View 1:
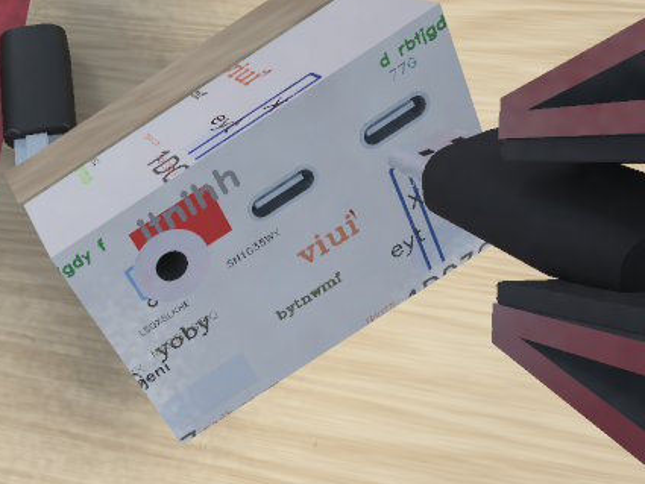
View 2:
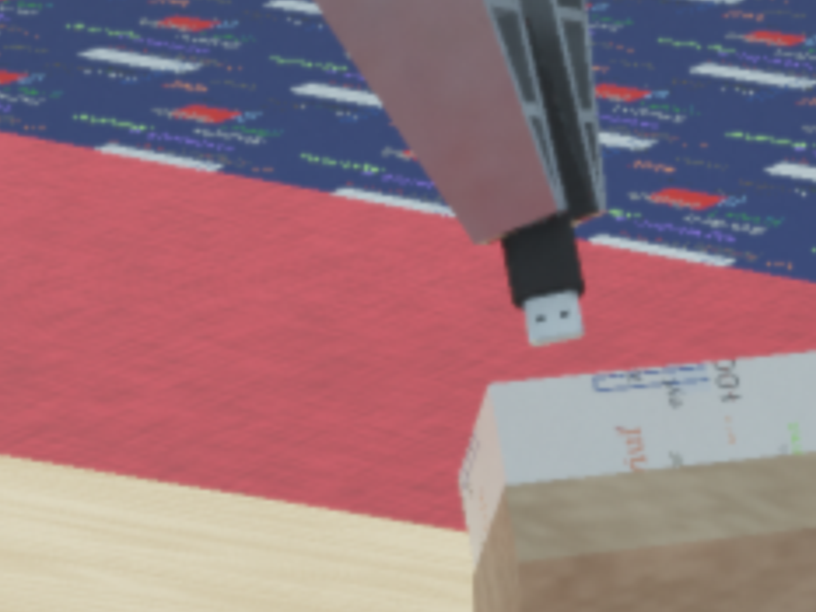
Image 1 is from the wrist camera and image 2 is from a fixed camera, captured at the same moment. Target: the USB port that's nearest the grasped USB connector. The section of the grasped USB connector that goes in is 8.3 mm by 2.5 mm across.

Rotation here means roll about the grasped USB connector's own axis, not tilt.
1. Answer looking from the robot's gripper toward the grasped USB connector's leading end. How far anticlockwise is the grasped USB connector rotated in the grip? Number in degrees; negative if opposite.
22
